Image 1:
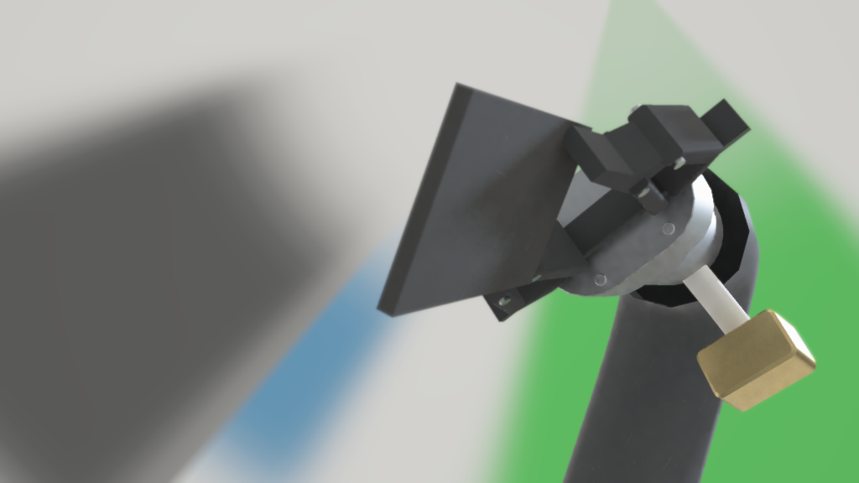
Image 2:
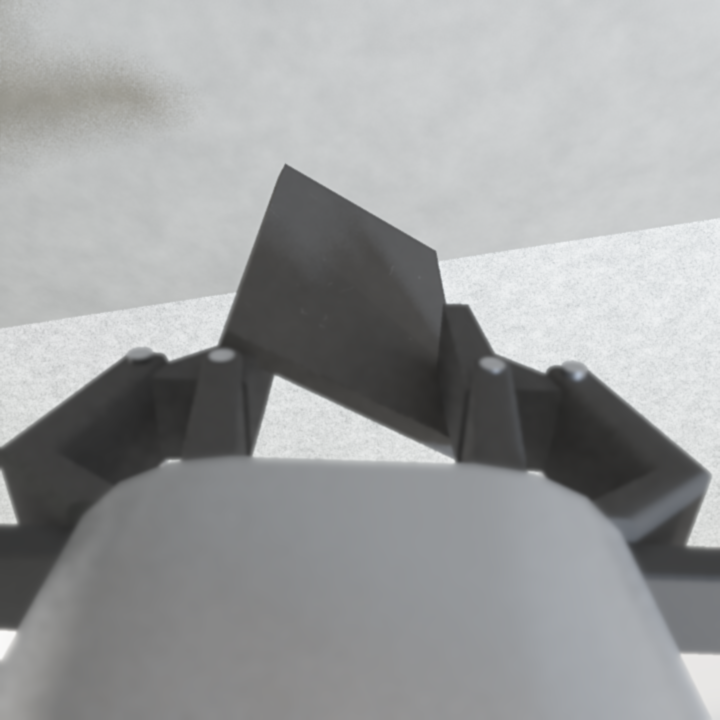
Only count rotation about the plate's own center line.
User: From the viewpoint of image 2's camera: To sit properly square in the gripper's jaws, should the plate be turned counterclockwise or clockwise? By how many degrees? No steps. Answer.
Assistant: 29° counterclockwise
